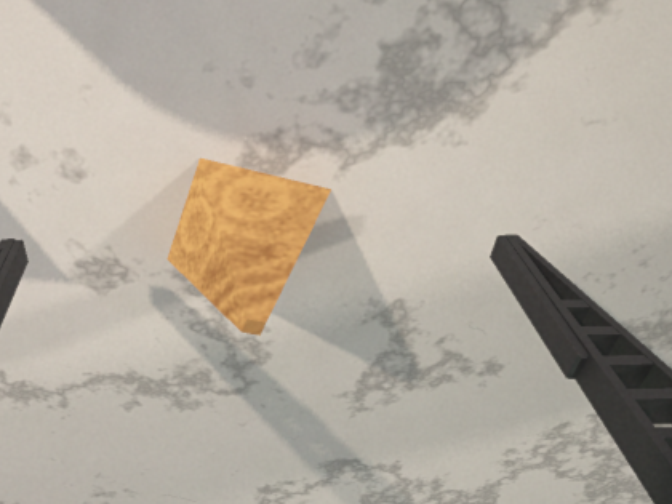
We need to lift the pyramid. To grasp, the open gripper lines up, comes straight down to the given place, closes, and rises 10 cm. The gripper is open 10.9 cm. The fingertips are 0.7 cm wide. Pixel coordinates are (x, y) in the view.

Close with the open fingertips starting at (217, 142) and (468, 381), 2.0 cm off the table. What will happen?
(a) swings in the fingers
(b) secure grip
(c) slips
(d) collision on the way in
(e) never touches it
e
